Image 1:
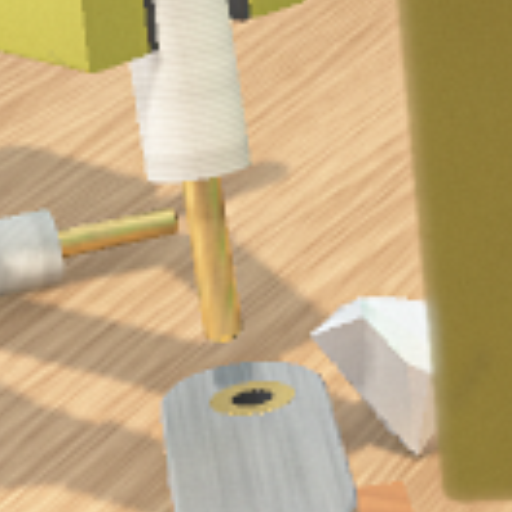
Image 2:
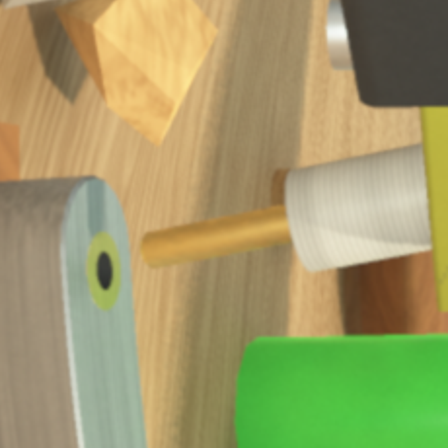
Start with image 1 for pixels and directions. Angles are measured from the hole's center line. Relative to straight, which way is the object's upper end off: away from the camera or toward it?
Its upper end is off away from the camera.

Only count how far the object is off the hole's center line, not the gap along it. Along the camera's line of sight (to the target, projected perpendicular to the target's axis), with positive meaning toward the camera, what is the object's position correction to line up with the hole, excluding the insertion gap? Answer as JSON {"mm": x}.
{"mm": 2}

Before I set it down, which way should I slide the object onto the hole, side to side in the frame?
Right

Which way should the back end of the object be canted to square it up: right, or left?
It should be canted right.
